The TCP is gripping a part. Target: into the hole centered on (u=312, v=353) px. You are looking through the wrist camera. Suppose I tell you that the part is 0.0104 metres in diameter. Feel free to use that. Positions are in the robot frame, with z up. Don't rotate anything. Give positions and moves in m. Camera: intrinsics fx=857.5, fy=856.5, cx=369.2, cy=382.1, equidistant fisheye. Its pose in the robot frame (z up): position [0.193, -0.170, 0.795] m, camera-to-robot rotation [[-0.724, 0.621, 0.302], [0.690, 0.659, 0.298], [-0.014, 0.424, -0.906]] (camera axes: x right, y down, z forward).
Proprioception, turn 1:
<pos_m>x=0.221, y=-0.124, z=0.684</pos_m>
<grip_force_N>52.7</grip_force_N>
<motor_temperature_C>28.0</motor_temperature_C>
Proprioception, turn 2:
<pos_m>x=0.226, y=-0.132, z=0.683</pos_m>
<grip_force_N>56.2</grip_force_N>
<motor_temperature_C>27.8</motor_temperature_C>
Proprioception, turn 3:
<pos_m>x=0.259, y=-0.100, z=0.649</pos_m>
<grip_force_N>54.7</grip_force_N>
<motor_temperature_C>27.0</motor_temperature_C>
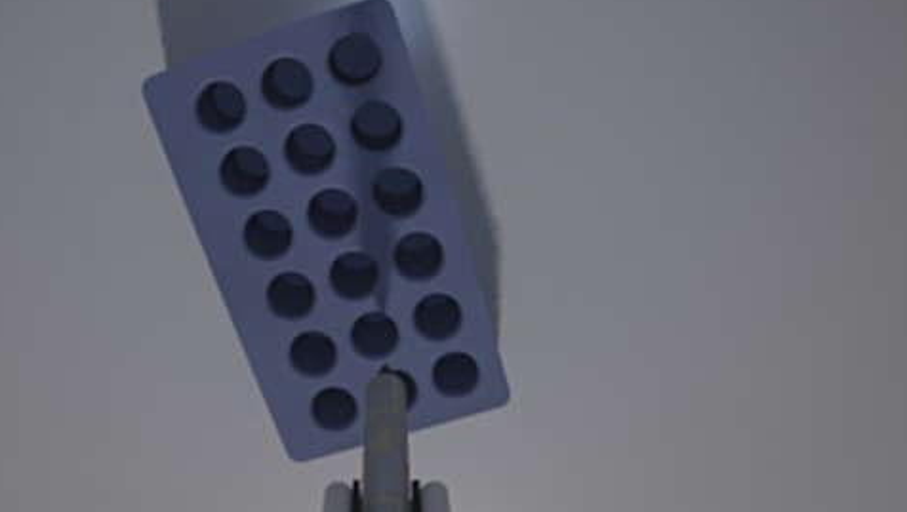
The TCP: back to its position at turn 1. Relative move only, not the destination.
x=-0.038, y=-0.024, z=0.035
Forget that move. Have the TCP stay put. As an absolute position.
x=0.259, y=-0.100, z=0.649
